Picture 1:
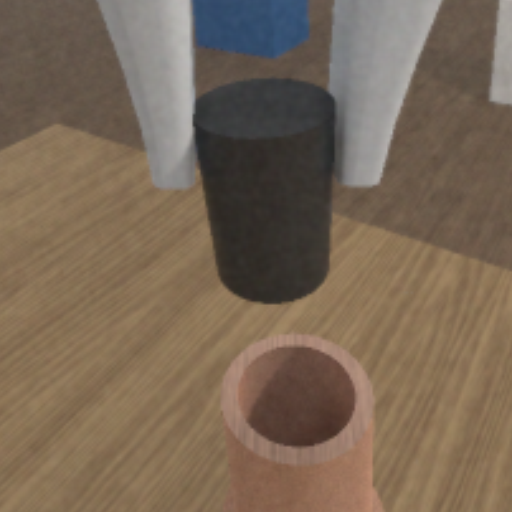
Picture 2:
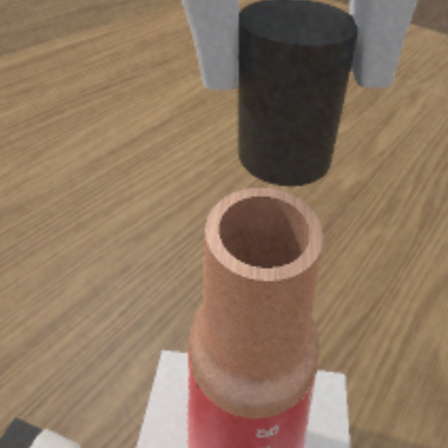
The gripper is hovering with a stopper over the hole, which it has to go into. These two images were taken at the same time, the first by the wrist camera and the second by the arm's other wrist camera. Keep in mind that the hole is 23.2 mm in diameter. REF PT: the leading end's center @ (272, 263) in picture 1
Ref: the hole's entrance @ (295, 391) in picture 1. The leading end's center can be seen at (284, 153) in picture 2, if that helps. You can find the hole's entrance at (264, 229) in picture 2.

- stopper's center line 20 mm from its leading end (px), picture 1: (266, 171)
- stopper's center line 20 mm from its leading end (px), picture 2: (292, 75)
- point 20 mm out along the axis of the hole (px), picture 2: (270, 165)
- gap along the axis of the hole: 28 mm
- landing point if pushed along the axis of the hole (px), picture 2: (275, 245)
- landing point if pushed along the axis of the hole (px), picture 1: (280, 371)

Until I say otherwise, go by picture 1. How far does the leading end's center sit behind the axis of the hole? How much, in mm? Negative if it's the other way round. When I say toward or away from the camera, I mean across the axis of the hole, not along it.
5

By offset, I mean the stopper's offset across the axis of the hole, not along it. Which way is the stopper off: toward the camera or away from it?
Away from the camera, 5 mm.

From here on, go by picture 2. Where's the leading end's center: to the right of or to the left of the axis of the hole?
right

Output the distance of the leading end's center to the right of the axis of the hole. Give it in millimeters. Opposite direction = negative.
3
